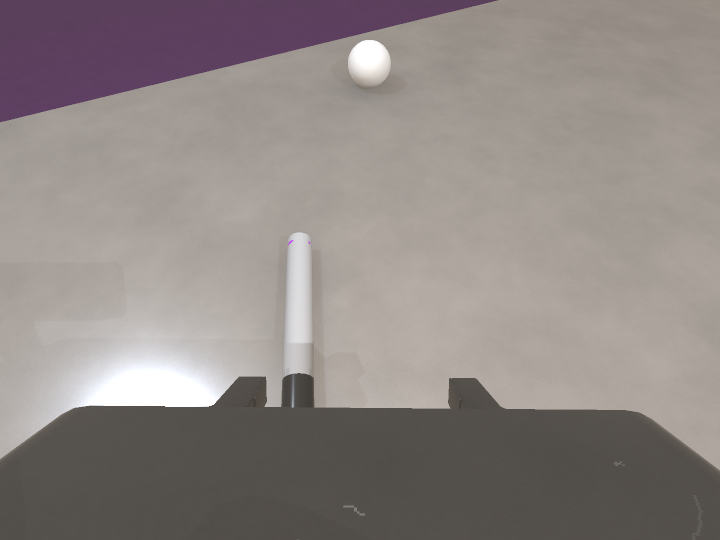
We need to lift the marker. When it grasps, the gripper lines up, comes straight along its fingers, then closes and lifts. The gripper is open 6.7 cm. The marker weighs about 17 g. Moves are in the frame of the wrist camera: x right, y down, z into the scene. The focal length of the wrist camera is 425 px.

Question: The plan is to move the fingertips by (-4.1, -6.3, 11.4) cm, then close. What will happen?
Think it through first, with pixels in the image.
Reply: Open fingertips: (242, 239) and (347, 240)
Their height above the table: 1.7 cm
Way in: clear.
The fingers overlap it by 0.3 cm from their tips.
They meet a corner or a slope.
That's too steep for friction to hold.
Answer: It slips out of the fingers as they lift.
